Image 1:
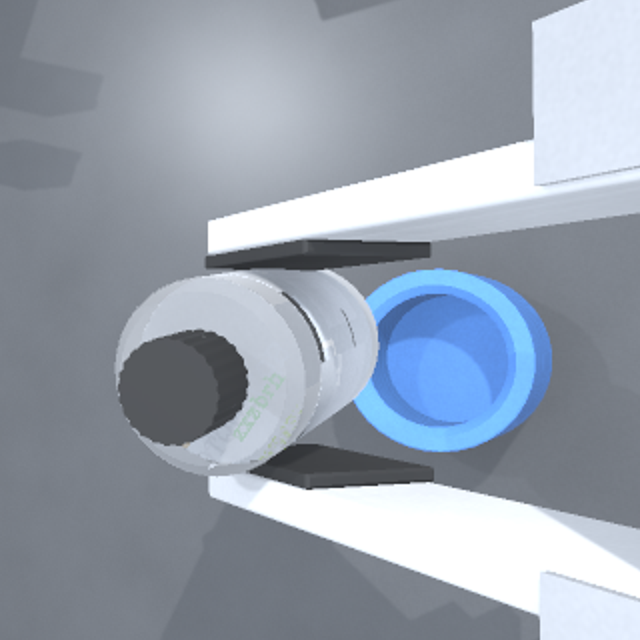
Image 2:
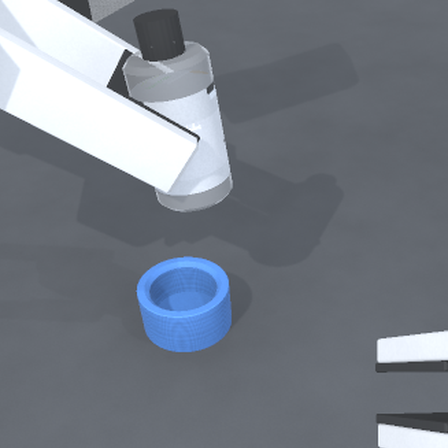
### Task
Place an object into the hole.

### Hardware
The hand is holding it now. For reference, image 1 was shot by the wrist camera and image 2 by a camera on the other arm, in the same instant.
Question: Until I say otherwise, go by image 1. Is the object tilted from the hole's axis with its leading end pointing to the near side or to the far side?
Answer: Far side

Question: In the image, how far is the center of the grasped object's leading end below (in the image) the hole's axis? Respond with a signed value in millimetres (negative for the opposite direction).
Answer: -5.9

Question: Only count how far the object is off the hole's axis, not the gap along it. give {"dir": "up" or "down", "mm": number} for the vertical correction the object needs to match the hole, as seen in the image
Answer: {"dir": "down", "mm": 5.9}

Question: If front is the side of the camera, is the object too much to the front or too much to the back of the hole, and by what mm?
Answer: Too much to the back, 11.0 mm.

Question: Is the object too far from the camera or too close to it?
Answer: Too far from the camera, by 11.0 mm.
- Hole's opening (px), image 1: [432, 360]
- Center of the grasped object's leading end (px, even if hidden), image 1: [301, 340]
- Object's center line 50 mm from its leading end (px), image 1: [207, 376]
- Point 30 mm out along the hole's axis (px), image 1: [392, 364]
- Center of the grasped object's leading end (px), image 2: [196, 194]
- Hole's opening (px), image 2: [182, 285]
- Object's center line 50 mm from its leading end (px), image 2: [166, 63]
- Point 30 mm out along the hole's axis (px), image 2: [174, 231]
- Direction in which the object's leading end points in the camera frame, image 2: [0.14, 0.73, 0.67]
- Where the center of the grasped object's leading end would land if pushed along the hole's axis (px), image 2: [207, 291]
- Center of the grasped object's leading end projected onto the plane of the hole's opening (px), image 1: [382, 338]

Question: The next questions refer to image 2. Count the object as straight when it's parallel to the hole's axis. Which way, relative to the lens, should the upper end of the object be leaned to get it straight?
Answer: Toward the lens

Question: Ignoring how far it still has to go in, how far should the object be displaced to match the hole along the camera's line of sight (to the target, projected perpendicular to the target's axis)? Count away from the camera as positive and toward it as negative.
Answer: +6.2 mm
